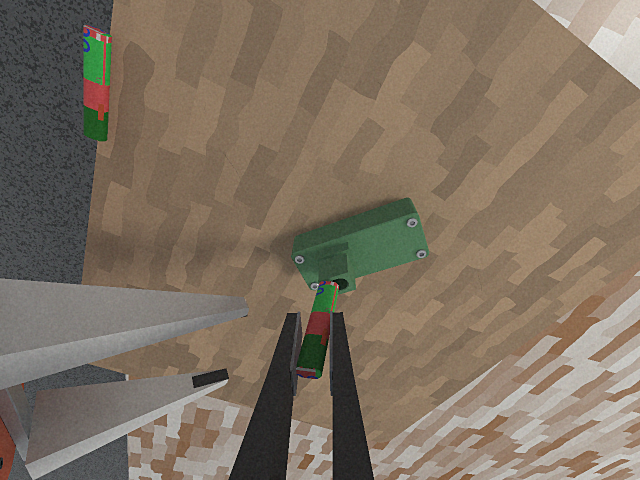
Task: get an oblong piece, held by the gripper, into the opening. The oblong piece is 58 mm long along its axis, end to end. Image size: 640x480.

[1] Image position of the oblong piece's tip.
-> (328, 286)

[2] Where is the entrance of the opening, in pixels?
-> (337, 285)

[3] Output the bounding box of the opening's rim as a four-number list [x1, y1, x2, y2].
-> [326, 278, 348, 292]

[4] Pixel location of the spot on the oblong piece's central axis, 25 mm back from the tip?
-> (321, 317)

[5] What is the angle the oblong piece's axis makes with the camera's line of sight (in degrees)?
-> 42

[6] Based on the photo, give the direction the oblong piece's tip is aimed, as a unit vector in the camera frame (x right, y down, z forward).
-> [0.15, -0.54, 0.83]

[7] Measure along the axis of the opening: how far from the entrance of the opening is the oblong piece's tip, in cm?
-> 0.38 cm

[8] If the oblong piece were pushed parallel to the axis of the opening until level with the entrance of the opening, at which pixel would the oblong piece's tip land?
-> (328, 281)

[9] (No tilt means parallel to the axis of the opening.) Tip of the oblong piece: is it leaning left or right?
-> Right.

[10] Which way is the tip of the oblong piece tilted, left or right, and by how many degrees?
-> Right, 8 degrees

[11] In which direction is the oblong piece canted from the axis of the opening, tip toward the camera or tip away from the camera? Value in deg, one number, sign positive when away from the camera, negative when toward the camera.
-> 1

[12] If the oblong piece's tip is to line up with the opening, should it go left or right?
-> right

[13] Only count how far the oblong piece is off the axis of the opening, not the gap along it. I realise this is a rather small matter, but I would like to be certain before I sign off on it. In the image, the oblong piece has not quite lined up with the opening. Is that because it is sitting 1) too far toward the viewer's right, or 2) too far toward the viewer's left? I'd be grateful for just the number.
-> 2

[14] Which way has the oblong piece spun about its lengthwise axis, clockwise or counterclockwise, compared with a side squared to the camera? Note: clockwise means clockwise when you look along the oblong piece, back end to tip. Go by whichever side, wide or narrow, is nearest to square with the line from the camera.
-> counterclockwise

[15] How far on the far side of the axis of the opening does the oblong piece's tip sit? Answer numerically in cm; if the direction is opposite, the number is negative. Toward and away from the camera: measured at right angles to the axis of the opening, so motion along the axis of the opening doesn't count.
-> -0.30

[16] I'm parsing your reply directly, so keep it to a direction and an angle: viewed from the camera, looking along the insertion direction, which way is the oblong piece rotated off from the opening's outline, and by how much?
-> clockwise 20°

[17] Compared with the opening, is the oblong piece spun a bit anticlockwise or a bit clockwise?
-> clockwise
